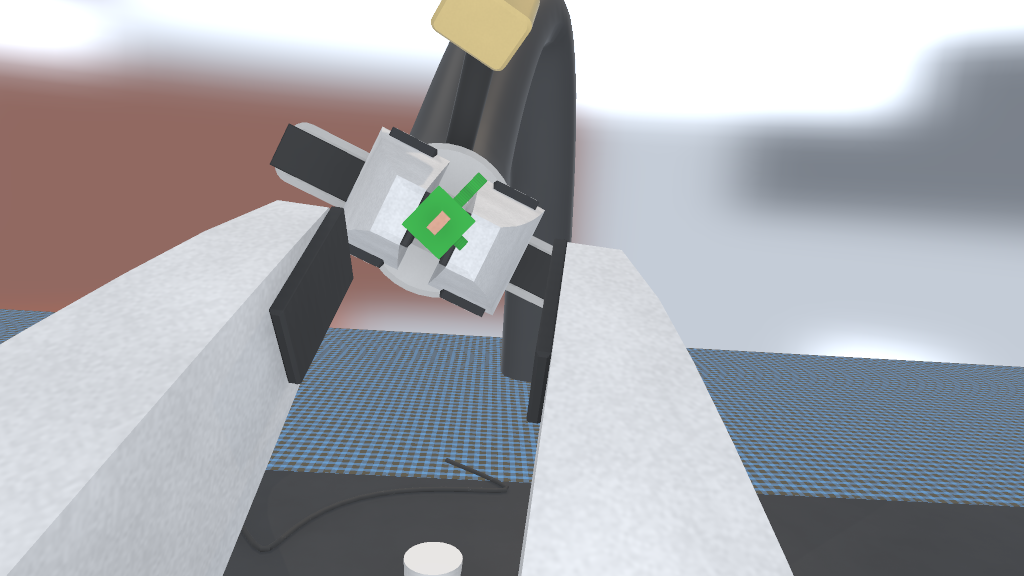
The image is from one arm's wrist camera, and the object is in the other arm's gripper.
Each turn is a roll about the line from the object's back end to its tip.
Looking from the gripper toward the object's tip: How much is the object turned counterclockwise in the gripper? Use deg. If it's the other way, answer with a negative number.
17.6

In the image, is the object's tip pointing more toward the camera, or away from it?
toward
